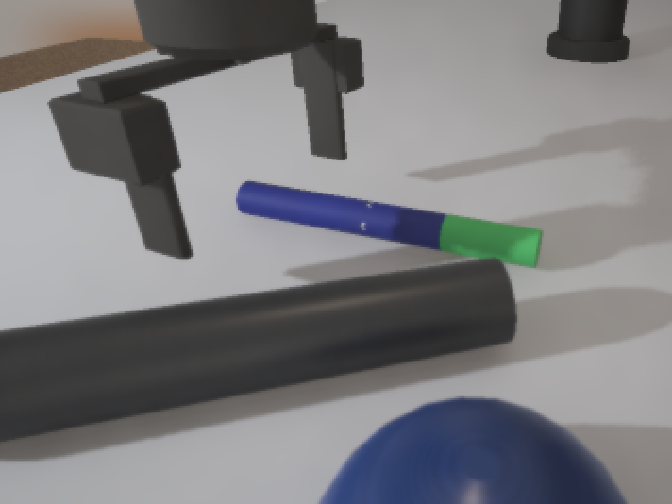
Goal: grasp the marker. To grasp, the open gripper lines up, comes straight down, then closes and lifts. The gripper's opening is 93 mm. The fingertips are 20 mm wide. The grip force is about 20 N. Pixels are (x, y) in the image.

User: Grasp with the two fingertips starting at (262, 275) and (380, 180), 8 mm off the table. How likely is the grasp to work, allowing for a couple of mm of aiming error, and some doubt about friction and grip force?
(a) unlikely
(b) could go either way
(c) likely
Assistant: b
